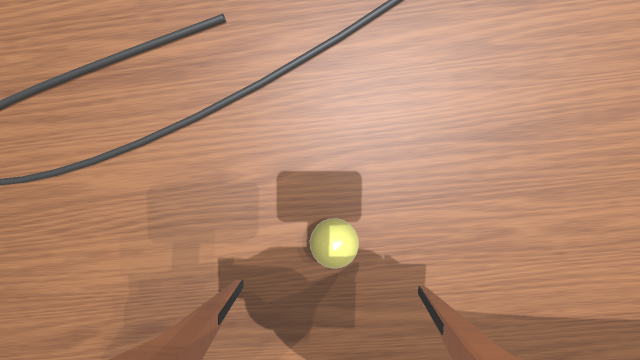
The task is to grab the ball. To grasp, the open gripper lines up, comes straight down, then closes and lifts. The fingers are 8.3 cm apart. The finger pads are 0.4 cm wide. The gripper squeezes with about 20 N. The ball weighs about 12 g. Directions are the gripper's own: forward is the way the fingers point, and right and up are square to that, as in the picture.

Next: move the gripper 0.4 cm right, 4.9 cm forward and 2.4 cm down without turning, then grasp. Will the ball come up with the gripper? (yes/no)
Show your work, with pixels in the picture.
Open fingertips: [273, 281] and [399, 286]
Their height above the table: 2.7 cm
Way in: clear.
Between the pads: nothing. They close 0.9 cm to the side of it.
Answer: no
